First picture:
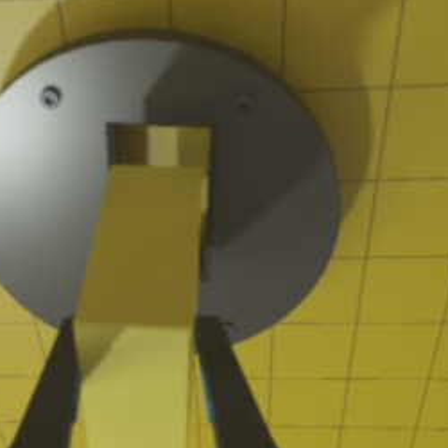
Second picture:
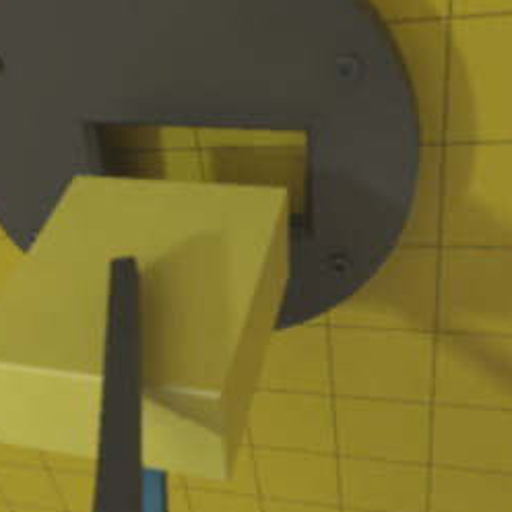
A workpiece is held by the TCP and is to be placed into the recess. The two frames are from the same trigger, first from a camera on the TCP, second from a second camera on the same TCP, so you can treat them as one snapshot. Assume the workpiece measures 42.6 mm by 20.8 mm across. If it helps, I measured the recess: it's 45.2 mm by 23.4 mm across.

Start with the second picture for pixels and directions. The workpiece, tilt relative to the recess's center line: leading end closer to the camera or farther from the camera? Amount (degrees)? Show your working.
Leading end at x=183, y=224
50 mm back along its center line: x=102, y=406
If it were straight, that would be at x=102, y=406
The difference has a component of 0.3 px farther from the camera
At about 3.67 px/mm, that's 0.3 / 3.67 = 0.1 mm
Its back end leans asin(0.1 / 50) = 0° that way
=> 0°

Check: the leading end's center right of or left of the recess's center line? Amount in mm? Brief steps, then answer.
Leading end at x=183, y=224, recess at x=197, y=181
Gap along the axis ≈ 15.3 mm
Pushed straight in, it lands at x=202, y=182
Its miss has a component of 4.4 px right
Scale that way ≈ 4.66 px/mm
Offset = 4.4 / 4.66 = 0.9 mm
=> right, 0.9 mm

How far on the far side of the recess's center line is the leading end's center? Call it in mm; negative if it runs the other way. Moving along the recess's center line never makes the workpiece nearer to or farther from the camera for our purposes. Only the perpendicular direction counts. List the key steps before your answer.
The second picture: leading end at x=183, y=224, recess at x=197, y=181
The first picture: leading end at x=157, y=240, recess at x=161, y=208
Let g be the gap along the axis, d the offset away from the second picture's camera, and s the offset to the right in the second picture
s ≈ 0.9 mm
In the second picture it looks 8.9 mm out along the axis: 0.6 g + 0.8 d = 8.9
In the first picture it looks 0.0 mm across the axis (right is positive): 0.95 d + 0.32 s = 0.0
Solving: g = 15.2 mm, d = -0.3 mm
=> -0.3
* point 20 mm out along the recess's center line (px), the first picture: x=155, y=255
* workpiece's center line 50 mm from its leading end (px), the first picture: x=137, y=392
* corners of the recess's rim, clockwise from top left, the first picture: x=113, y=129, x=209, y=132, x=203, y=276, x=121, y=272
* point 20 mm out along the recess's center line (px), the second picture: x=172, y=237
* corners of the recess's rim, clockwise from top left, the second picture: x=90, y=128, x=303, y=137, x=303, y=233, x=108, y=218
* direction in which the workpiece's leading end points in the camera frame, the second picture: [0.30, -0.69, 0.66]
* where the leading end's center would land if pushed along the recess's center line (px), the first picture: x=162, y=205
